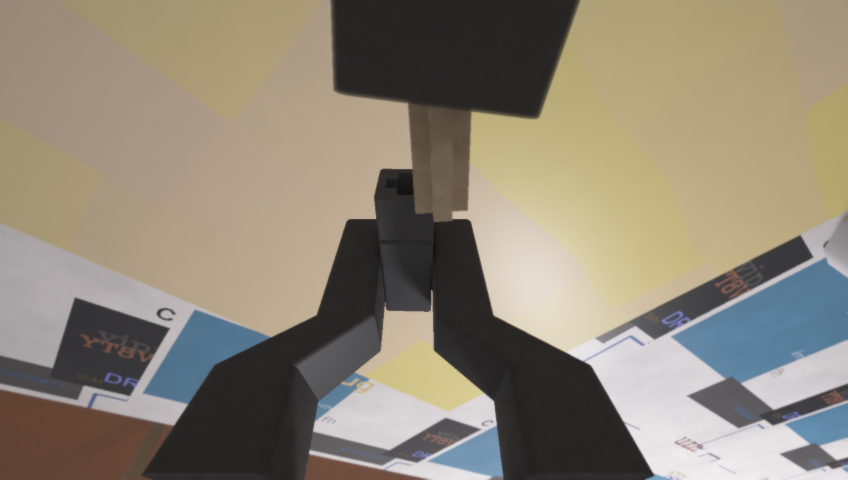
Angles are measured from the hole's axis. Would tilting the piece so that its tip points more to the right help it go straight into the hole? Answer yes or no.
no
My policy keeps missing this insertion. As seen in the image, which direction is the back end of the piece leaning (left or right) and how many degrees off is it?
Left, 3 degrees
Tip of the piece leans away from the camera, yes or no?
No
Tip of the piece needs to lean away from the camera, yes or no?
Yes
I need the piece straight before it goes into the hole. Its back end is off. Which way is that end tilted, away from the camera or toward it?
Away from the camera.
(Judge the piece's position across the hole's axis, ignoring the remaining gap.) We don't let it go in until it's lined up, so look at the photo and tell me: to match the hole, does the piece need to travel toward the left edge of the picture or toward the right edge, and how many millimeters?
Toward the left edge, 5.9 mm
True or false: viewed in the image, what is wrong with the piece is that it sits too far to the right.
True
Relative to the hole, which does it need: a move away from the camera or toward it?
away
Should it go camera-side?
No.
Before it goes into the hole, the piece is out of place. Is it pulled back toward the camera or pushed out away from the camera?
Pulled back
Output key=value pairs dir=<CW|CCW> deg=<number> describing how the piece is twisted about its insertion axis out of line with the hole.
dir=CCW deg=4
